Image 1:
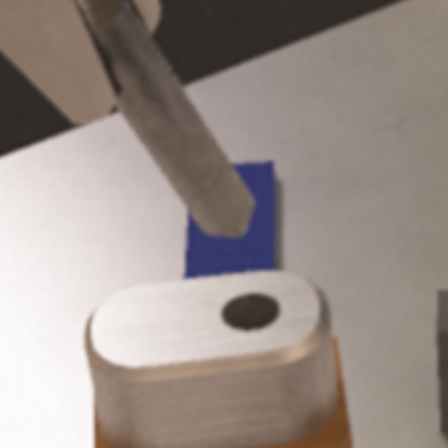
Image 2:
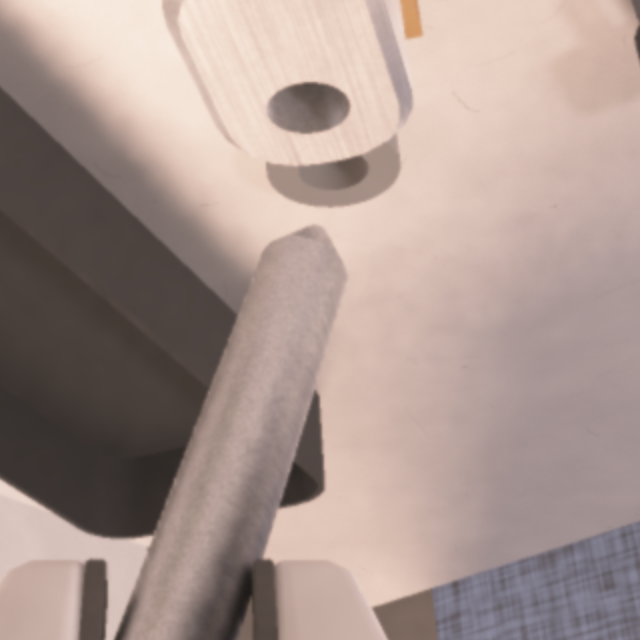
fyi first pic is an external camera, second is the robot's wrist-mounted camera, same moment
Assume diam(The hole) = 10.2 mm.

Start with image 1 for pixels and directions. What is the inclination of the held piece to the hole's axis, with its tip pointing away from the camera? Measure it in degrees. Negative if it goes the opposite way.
14
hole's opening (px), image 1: [250, 311]
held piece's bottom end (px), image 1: [238, 231]
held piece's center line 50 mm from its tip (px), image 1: [107, 34]
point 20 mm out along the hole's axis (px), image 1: [239, 219]
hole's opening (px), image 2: [308, 108]
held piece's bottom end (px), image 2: [316, 232]
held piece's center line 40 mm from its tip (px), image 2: [209, 543]
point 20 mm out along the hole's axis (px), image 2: [318, 252]
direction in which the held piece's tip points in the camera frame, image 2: [0.30, -0.54, 0.79]
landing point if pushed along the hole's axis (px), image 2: [308, 107]
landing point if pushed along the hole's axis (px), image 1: [249, 311]
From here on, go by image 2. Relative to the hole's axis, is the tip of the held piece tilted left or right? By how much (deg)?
right, 16 deg
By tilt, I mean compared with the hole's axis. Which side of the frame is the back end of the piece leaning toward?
Left
